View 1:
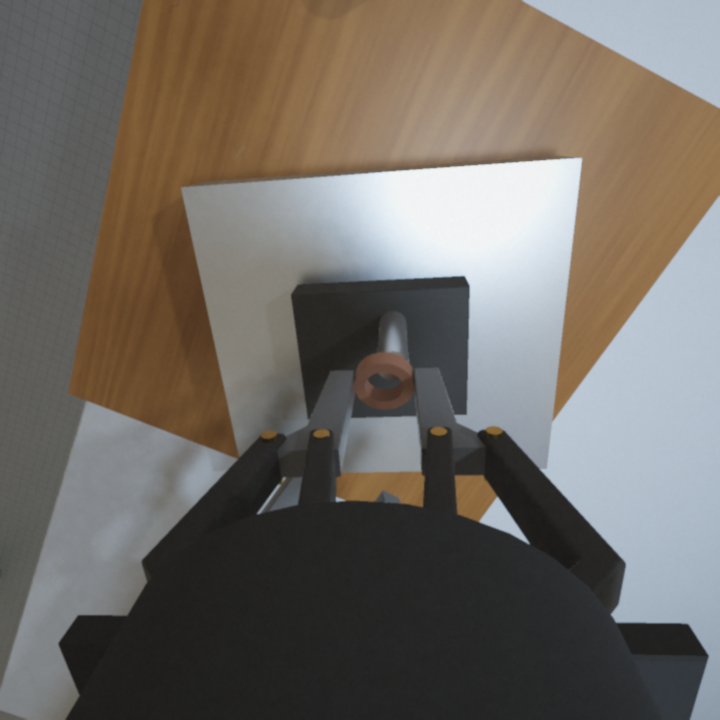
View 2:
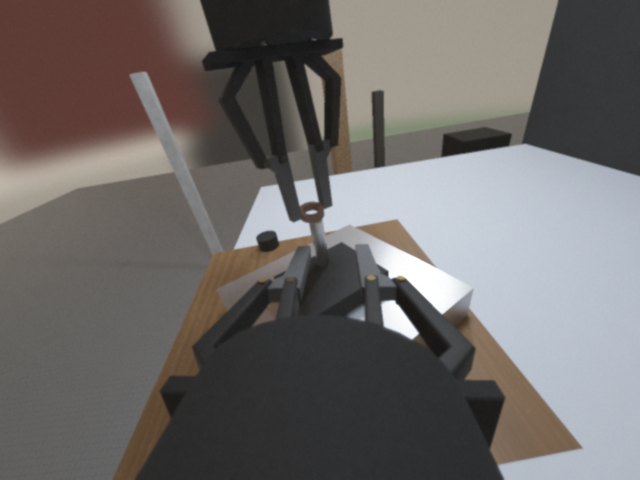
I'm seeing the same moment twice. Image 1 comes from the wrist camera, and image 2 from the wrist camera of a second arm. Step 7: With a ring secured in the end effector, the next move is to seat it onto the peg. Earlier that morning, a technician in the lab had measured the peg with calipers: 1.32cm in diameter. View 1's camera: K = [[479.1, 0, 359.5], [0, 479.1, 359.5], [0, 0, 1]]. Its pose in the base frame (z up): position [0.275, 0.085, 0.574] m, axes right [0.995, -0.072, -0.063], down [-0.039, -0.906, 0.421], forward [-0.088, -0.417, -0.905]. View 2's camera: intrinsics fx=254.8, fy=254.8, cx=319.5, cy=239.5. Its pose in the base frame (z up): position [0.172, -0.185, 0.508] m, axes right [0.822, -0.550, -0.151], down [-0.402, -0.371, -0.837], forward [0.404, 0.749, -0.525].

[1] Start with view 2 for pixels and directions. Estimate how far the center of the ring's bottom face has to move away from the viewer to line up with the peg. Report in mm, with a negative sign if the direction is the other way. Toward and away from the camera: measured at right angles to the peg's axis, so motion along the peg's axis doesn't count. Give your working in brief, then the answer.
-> View 2: leading end at [311, 215], peg at [315, 220]
View 1: leading end at [384, 375], peg at [392, 366]
Let g be the gap along the axis, d the offset away from view 2's camera, and s the offset to the right in view 2
s ≈ -2.5 mm
In view 2 it looks 5.2 mm out along the axis: 0.89 g + 0.46 d = 5.2
In view 1 it looks 3.6 mm out along the axis: 0.43 g - 0.82 d + 0.38 s = 3.6
Solving: g = 6.9 mm, d = -2.0 mm
So: 2.0
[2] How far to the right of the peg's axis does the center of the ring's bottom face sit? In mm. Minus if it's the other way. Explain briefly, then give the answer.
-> Leading end at [311, 215], peg at [315, 220]
Gap along the axis ≈ 6.9 mm
Pushed straight on, it lands at [313, 222]
Its miss has a component of 2.7 px to the left
Scale that way ≈ 1.08 px/mm
Offset = 2.7 / 1.08 = 2.5 mm
So: -2.5
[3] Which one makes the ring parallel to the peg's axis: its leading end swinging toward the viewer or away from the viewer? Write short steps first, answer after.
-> Leading end at [311, 215]
10 mm back along its center line: [310, 206]
If it were straight, that would be at [310, 205]
The difference has a component of 0.9 px toward the viewer
At about 0.46 px/mm, that's 0.9 / 0.46 = 2.0 mm
Its back end leans asin(2.0 / 10) = 12° that way, so its leading end points away from the viewer
So: Toward
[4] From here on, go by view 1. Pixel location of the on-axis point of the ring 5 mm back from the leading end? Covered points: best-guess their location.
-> [384, 383]
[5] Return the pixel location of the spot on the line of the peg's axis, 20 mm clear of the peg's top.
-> [392, 389]
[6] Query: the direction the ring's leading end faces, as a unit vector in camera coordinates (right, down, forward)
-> [0.08, -0.60, 0.79]
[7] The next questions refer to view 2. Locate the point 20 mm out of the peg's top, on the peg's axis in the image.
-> [312, 200]
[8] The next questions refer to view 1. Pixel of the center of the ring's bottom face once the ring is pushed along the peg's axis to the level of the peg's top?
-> [385, 367]
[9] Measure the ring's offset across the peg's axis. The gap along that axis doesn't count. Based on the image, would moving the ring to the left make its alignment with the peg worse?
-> Yes
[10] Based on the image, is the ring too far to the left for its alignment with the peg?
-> Yes
